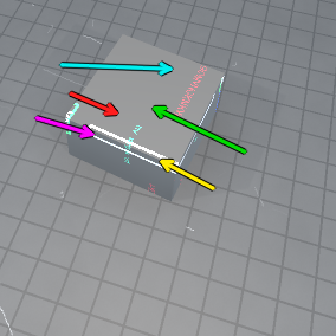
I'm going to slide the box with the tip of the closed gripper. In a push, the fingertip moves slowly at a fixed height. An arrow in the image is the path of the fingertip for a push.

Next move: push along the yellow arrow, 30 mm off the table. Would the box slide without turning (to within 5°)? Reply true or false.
false
